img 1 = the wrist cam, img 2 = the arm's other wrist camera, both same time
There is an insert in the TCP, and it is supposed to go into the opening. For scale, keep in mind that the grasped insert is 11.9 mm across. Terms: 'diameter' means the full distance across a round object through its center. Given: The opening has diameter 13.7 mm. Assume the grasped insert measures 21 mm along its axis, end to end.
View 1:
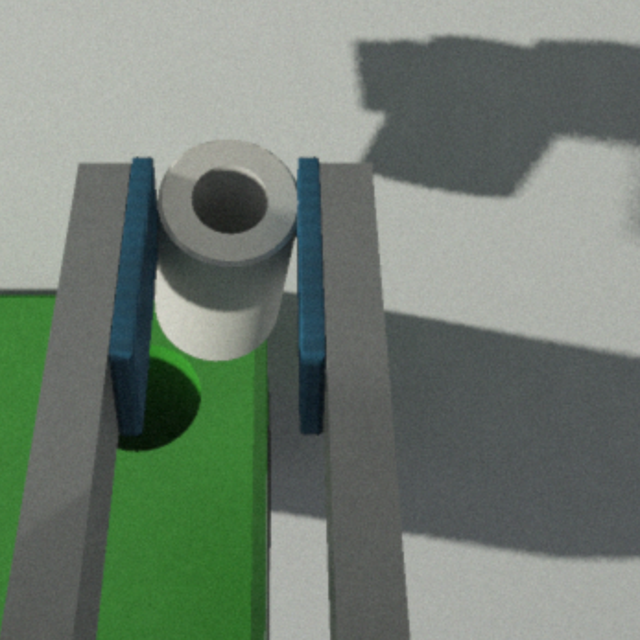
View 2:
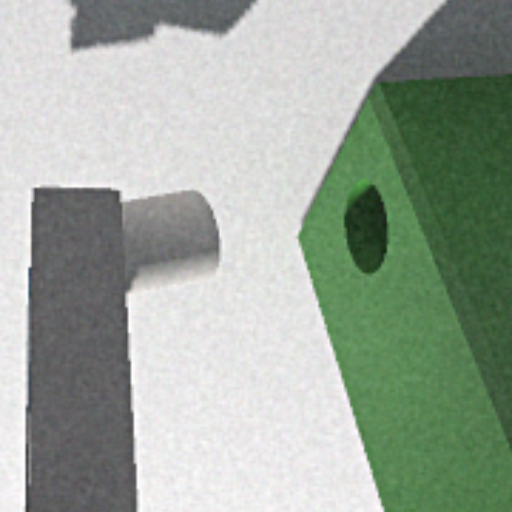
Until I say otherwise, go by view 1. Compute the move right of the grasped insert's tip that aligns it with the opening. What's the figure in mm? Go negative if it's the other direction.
-9
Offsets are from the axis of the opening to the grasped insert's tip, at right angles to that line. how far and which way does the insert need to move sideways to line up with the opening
9 mm left
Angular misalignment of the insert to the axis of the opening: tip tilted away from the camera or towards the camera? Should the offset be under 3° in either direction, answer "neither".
Away
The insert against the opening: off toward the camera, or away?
toward the camera
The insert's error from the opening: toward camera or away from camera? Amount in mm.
Toward camera, 7 mm.
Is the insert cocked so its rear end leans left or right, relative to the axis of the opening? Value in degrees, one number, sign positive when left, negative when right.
-4
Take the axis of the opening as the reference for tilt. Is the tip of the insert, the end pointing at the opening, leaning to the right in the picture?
No
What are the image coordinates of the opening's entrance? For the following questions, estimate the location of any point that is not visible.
[141, 396]
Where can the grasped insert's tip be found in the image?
[217, 301]
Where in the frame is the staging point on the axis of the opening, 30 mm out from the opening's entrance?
[118, 242]
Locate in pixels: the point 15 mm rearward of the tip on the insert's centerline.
[225, 232]
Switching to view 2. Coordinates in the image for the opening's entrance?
[365, 227]
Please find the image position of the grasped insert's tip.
[198, 234]
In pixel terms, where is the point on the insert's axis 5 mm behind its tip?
[163, 241]
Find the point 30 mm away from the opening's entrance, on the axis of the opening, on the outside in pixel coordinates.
[162, 242]
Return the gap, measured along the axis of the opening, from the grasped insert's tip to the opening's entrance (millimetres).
28
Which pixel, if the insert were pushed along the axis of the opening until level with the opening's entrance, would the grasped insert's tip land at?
[403, 220]
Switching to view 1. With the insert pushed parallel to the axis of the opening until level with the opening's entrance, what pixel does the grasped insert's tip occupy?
[225, 440]
